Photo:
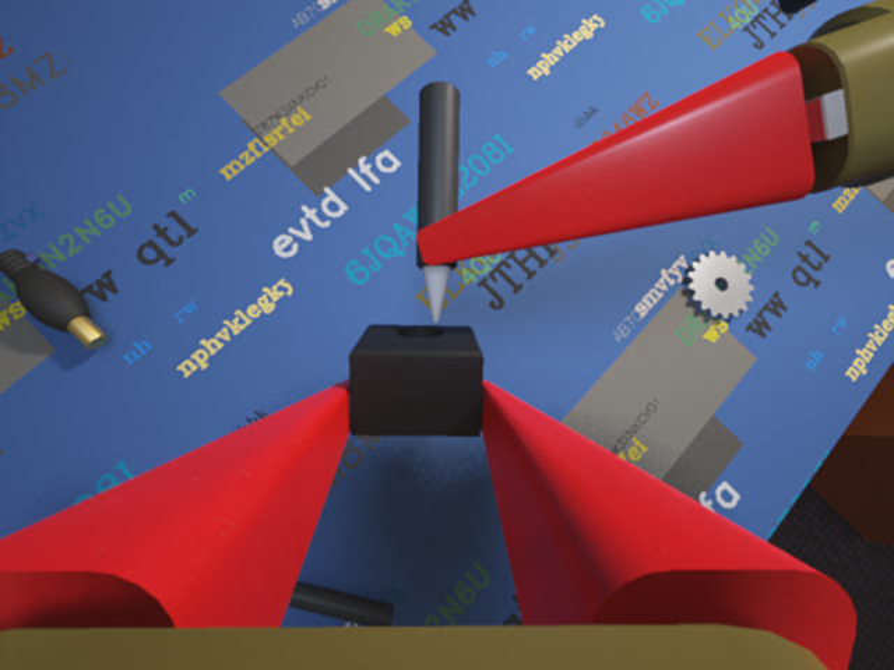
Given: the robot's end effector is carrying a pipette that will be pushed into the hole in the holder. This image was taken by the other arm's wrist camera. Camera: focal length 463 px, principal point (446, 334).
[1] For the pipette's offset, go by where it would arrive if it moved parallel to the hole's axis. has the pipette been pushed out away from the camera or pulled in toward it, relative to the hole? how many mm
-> pushed out away from the camera, 5 mm

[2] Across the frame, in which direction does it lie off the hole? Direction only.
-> right

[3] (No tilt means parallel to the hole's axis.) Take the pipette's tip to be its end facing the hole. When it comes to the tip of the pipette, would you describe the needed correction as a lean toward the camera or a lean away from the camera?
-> Away

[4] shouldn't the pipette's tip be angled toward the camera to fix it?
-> no
